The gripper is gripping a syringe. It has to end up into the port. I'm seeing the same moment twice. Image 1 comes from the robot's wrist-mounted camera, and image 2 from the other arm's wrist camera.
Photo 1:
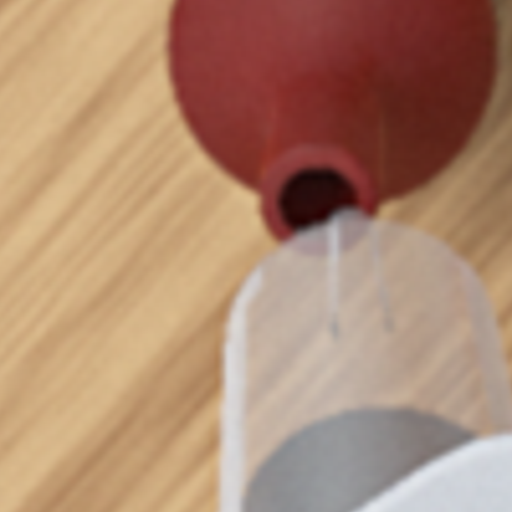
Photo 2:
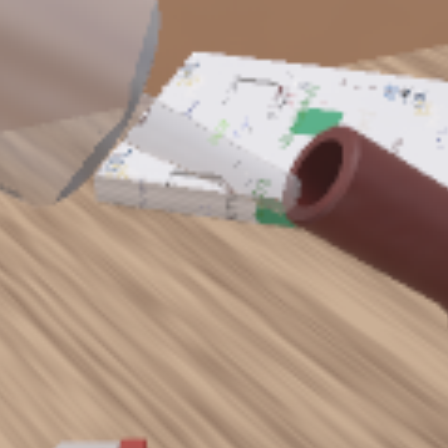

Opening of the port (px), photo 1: (318, 203)
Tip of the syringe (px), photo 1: (352, 229)
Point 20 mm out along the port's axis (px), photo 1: (309, 304)
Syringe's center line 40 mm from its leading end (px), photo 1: (373, 463)
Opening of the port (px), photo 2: (317, 172)
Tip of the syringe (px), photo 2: (286, 195)
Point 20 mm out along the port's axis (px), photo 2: (141, 69)
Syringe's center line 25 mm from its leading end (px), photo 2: (52, 76)
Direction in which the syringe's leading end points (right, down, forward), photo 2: [0.73, 0.39, 0.56]
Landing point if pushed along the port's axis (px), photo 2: (303, 204)
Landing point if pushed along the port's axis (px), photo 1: (352, 219)
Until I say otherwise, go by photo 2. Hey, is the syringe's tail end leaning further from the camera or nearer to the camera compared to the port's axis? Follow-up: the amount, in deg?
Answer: Nearer, 2 degrees
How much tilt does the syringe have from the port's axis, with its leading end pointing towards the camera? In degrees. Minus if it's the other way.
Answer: -2
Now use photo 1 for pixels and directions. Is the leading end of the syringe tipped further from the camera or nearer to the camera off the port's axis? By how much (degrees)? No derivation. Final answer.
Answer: Further, 1 degree
